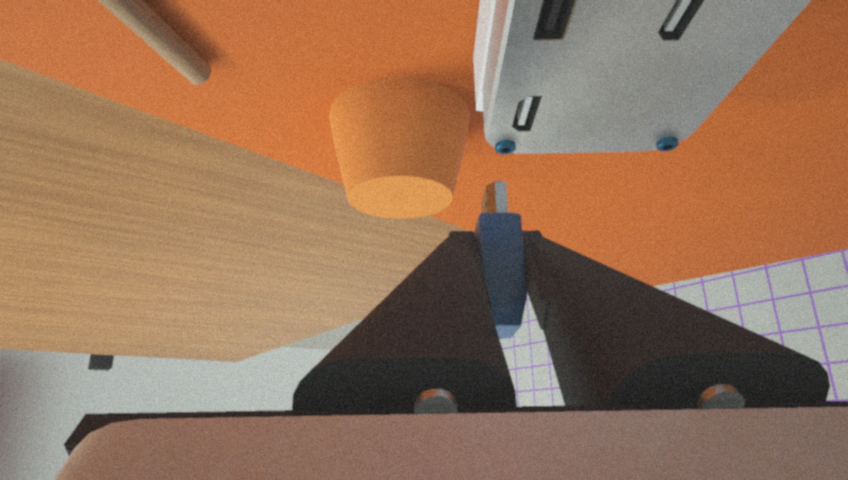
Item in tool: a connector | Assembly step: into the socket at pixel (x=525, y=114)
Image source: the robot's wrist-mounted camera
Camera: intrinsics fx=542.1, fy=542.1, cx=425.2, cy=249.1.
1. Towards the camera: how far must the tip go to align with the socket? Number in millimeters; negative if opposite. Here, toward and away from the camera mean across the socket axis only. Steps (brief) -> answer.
Tip at (492, 194), socket at (525, 114)
Gap along the axis ≈ 12.0 mm
Pushed straight in, it lands at (489, 150)
Its miss has a component of 31.9 px farther from the camera
Scale that way ≈ 2.15 px/mm
Offset = 31.9 / 2.15 = 14.8 mm
So: 14.8
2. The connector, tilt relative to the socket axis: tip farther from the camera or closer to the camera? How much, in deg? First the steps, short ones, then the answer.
Tip at (492, 194)
30 mm back along its center line: (499, 314)
If it were straight, that would be at (499, 315)
The difference has a component of 1.2 px closer to the camera
At about 0.9 px/mm, that's 1.2 / 0.9 = 1.3 mm
Its tail end leans asin(1.3 / 30) = 2° that way, so its tip points farther from the camera
So: farther, 2 degrees
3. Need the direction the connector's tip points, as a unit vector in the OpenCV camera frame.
[-0.01, -0.93, 0.36]
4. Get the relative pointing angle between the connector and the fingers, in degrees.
41 degrees
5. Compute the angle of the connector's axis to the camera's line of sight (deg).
64 degrees
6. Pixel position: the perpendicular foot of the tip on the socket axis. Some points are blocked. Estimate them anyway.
(529, 162)
